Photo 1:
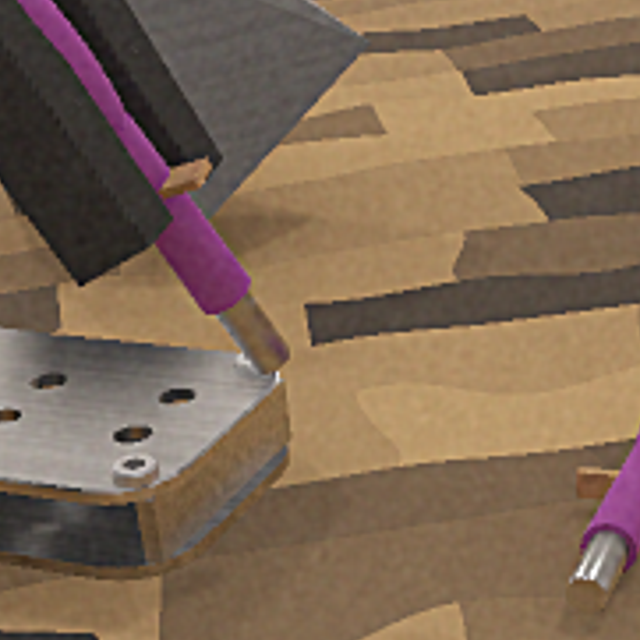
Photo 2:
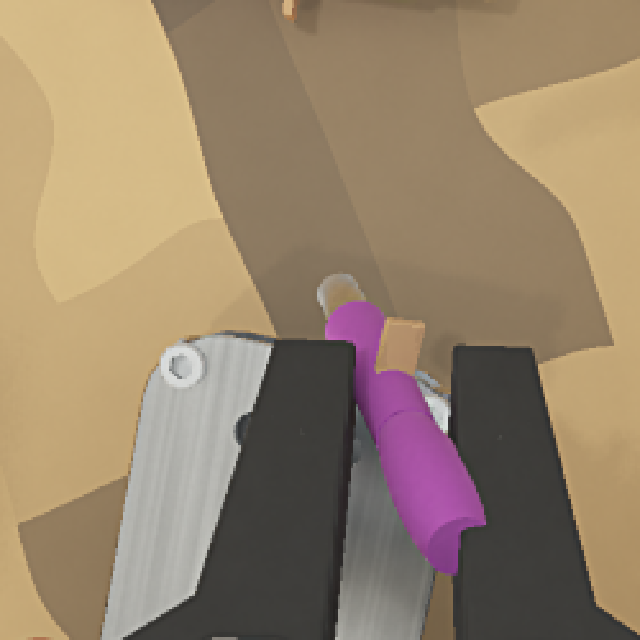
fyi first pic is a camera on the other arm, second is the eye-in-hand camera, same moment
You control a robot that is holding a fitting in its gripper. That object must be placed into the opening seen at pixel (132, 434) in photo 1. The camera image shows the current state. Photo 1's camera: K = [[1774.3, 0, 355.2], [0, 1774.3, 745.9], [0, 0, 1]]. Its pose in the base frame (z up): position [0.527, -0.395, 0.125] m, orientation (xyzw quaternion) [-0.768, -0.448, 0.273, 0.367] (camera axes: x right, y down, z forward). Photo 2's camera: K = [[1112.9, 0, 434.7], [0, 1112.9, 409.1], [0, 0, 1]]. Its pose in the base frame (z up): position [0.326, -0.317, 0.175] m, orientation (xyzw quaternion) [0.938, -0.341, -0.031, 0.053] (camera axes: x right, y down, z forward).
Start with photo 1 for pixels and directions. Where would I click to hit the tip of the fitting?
(274, 360)
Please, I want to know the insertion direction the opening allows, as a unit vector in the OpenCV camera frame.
[0.09, 0.81, 0.58]
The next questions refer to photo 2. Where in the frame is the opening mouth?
(341, 450)
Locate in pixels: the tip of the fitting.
(338, 292)
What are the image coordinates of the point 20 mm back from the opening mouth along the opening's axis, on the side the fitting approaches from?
(325, 474)
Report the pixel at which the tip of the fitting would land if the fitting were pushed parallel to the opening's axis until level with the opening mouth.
(347, 291)
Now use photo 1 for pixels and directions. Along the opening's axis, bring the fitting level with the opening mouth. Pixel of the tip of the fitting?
(284, 441)
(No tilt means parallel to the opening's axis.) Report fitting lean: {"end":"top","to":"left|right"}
{"end":"top","to":"left"}
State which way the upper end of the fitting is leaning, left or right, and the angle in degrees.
Left, 25.9 degrees
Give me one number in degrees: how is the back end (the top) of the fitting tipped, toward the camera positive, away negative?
+8.2°
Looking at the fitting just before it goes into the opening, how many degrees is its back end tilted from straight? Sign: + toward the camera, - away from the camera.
+8.2°
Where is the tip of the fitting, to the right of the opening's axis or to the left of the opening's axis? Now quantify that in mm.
Right, 21 mm
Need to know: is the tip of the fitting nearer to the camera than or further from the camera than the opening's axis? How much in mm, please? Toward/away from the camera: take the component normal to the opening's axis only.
Nearer, 9 mm
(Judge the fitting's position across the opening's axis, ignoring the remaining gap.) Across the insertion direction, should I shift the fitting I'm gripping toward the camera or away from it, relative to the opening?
I should shift it away from the camera.
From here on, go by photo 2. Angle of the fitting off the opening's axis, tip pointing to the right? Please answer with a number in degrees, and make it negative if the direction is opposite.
-16.0
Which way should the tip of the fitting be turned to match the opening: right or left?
Right
